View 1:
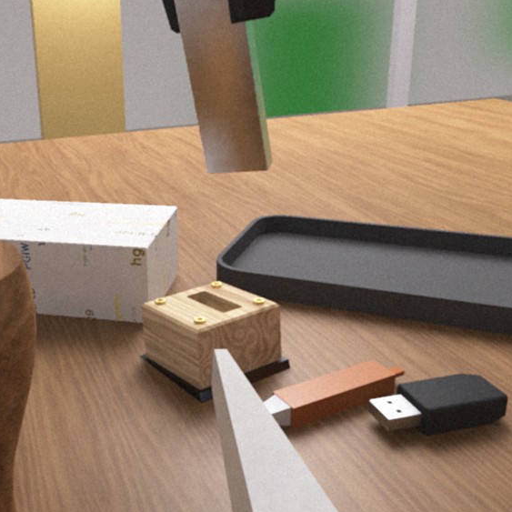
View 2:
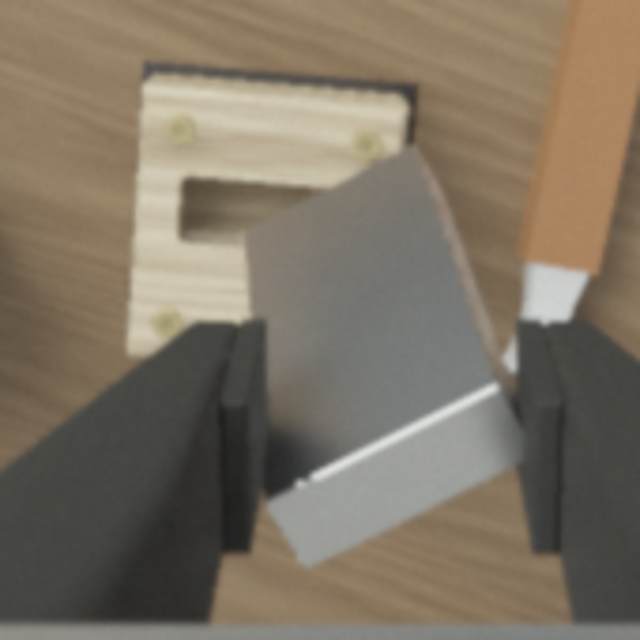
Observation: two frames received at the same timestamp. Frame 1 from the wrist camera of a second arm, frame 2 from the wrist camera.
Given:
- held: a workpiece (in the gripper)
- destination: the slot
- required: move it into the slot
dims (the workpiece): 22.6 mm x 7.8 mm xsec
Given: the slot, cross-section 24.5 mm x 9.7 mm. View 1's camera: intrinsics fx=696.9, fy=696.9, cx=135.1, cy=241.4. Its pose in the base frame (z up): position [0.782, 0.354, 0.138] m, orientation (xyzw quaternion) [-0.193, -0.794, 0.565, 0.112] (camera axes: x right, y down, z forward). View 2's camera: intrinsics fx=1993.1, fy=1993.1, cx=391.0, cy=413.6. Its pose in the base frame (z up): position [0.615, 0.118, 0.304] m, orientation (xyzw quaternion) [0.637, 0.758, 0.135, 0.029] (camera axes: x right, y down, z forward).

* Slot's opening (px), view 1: (213, 301)
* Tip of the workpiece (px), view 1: (239, 168)
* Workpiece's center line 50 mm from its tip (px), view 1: (216, 28)
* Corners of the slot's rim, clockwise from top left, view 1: (185, 296), (204, 290), (243, 306), (223, 313)
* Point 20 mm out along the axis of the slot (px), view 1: (210, 251)
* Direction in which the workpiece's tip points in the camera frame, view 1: [0.22, 0.88, 0.42]
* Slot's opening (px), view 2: (264, 215)
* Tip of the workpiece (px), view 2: (343, 215)
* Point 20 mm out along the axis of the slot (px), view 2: (261, 237)
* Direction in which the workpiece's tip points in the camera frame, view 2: [-0.10, -0.43, 0.90]
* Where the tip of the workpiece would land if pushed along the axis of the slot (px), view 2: (335, 164)
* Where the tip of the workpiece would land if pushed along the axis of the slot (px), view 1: (245, 302)
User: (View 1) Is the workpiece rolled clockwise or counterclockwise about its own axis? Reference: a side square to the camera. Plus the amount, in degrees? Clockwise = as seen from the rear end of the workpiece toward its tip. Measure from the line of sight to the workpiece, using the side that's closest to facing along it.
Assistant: Clockwise, 20°
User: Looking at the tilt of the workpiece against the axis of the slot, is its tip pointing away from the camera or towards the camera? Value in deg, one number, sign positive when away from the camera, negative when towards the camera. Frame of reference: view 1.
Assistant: +11
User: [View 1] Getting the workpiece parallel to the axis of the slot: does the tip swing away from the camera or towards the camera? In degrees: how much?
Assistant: Towards, 11°
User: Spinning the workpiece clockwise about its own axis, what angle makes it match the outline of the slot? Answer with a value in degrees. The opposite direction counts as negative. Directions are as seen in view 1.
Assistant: +33
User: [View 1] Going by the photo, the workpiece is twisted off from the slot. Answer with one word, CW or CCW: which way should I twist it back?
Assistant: CW
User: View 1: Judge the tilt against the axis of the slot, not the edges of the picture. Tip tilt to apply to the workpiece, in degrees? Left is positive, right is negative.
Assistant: +7°
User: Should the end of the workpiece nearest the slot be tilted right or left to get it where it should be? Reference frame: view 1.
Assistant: left
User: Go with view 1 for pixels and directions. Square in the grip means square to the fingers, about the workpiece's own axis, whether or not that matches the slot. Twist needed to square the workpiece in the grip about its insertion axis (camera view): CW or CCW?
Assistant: CW
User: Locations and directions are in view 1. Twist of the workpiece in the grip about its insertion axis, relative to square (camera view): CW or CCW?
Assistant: CCW
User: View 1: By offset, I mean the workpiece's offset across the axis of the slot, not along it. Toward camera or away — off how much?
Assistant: 3 mm toward the camera.
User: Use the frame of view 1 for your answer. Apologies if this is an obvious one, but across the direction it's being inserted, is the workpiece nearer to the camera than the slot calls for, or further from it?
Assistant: nearer
